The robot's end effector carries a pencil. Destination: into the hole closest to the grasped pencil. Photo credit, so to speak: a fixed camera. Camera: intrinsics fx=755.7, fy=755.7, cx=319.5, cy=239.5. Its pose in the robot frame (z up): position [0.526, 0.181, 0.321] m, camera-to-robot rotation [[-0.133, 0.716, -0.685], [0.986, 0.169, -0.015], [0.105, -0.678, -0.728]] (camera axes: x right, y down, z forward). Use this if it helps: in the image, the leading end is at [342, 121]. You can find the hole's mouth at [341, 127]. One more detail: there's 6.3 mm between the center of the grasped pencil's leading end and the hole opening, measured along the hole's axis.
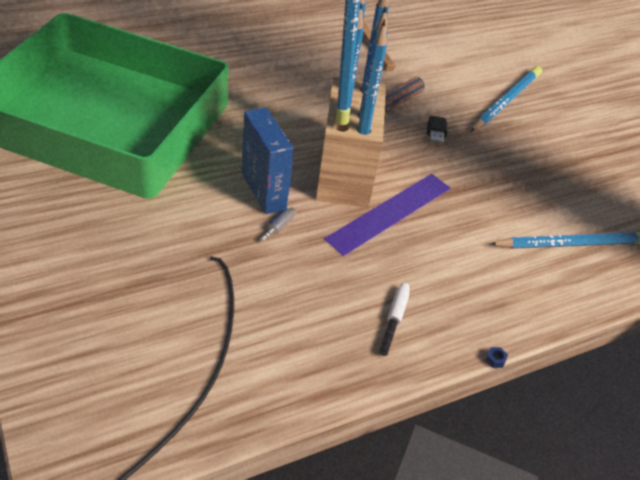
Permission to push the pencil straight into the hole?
Not yet. Tilt the pencil's back end 3° right, pivoting on its leading end. Move the pencil 1.7 mm to the far side. Then push it straight in.
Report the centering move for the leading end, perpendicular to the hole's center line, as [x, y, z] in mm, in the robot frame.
[-1.7, 0.2, 0.0]
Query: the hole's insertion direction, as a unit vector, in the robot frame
[0.00, 0.00, -1.00]
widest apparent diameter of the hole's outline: 15 px
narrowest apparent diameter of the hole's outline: 10 px
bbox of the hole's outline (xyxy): [334, 122, 349, 131]
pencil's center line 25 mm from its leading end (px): [344, 94]
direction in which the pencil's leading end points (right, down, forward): [-0.05, 0.67, 0.74]
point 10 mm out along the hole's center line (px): [343, 116]
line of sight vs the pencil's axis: 51°
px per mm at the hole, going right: 1.3
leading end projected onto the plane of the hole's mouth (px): [341, 128]
